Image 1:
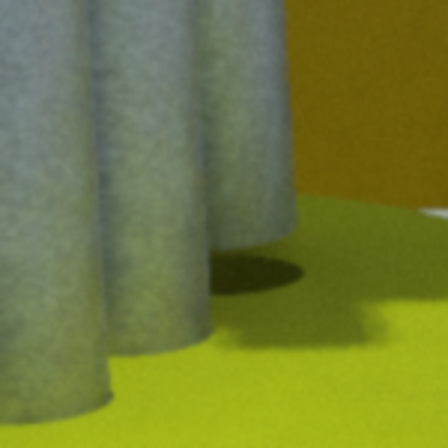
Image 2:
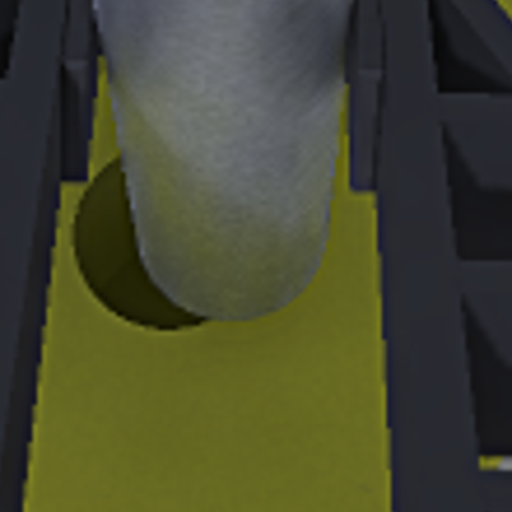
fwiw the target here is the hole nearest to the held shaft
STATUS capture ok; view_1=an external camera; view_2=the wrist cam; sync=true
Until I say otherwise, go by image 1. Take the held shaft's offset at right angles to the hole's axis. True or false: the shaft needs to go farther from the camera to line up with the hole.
False
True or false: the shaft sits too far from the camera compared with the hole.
True
